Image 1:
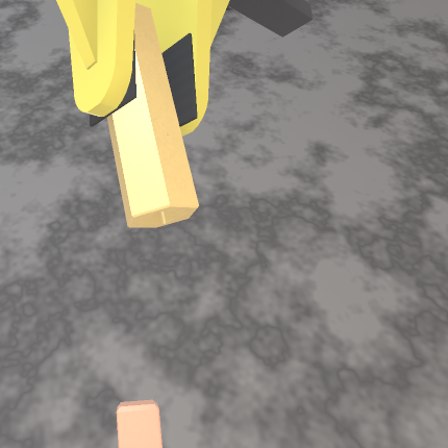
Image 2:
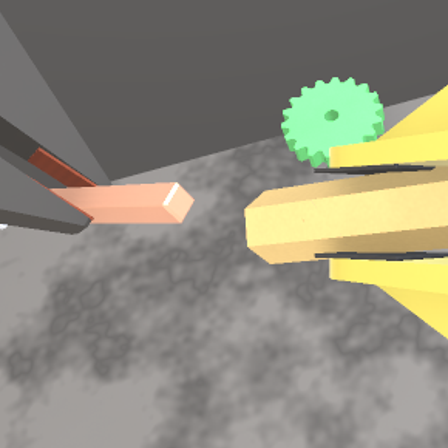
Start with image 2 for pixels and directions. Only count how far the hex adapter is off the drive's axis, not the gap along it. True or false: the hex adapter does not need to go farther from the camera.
False

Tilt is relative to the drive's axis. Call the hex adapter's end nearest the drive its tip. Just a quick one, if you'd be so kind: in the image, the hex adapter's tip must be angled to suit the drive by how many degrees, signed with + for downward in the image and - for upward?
-5.0°

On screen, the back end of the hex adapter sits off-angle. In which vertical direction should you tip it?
Down

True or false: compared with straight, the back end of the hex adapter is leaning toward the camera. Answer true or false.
false

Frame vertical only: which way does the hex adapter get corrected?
Toward the top

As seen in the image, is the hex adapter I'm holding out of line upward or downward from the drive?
downward
